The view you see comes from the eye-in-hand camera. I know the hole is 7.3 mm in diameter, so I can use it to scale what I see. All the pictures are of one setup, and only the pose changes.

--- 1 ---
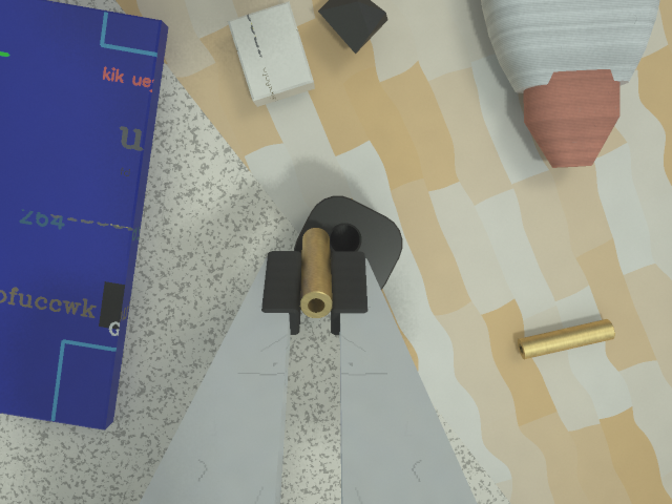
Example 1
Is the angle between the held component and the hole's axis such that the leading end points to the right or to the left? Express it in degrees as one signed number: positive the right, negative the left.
-1
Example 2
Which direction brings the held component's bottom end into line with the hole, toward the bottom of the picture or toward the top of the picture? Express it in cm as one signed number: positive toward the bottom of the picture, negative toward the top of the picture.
0.0

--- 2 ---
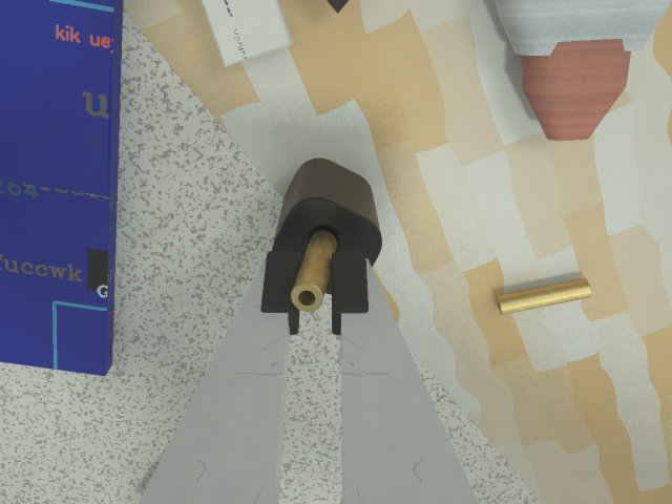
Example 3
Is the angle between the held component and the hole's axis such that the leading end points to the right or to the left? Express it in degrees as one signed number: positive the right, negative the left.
6
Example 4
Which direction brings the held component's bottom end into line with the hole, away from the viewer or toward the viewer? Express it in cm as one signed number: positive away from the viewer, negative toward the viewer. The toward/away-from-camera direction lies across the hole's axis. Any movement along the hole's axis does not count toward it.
0.0
